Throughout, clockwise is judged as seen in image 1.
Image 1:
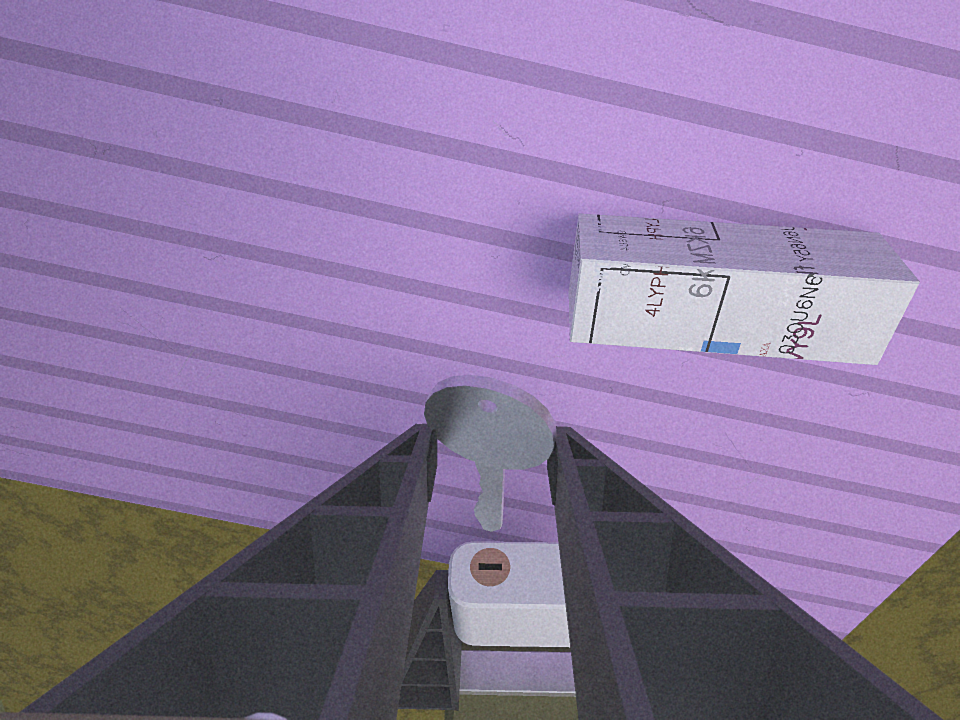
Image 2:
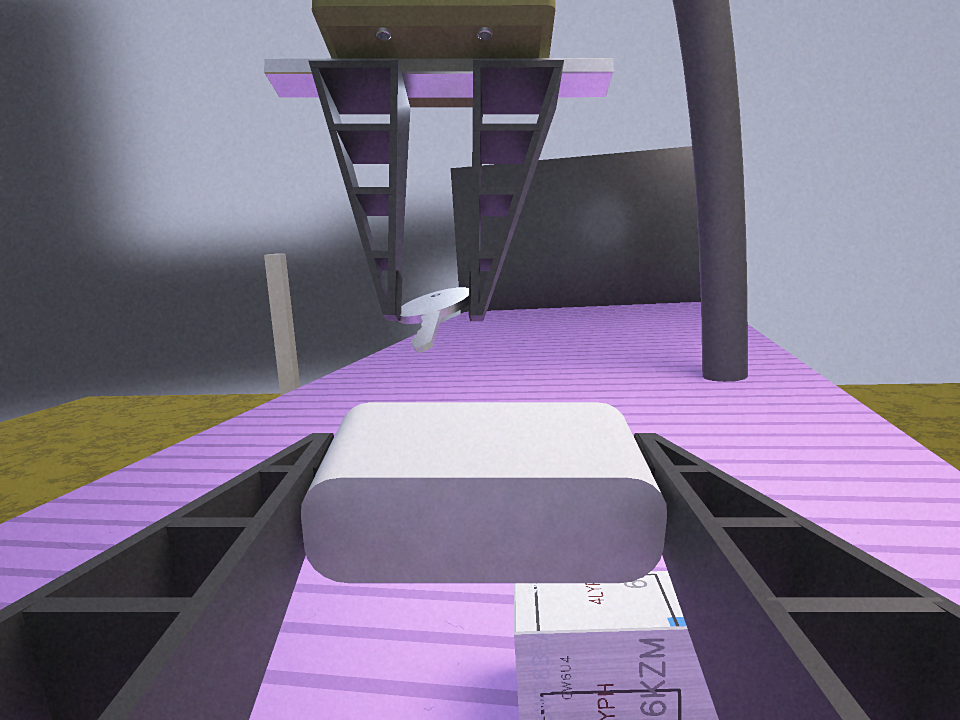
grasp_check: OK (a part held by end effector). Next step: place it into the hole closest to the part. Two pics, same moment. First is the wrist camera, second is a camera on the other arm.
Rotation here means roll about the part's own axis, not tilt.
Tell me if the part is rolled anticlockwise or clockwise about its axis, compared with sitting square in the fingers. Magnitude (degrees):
15.4° clockwise
